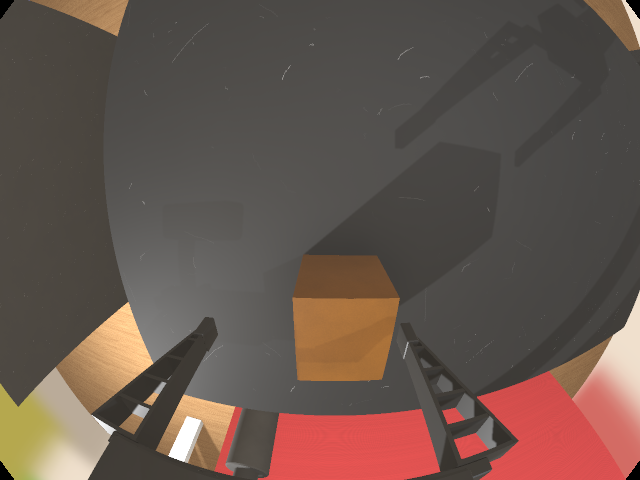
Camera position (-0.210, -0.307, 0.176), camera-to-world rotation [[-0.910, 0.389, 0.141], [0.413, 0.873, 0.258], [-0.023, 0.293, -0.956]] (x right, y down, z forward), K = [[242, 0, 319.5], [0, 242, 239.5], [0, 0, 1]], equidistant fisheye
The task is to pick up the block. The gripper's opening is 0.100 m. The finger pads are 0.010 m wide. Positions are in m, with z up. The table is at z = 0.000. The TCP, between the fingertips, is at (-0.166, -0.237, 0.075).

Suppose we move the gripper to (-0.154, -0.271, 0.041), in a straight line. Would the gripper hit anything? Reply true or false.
true

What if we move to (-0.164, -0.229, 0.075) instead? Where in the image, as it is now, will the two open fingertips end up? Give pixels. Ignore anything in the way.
(220, 337) and (396, 342)

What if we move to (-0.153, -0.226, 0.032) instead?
(232, 307) and (368, 311)
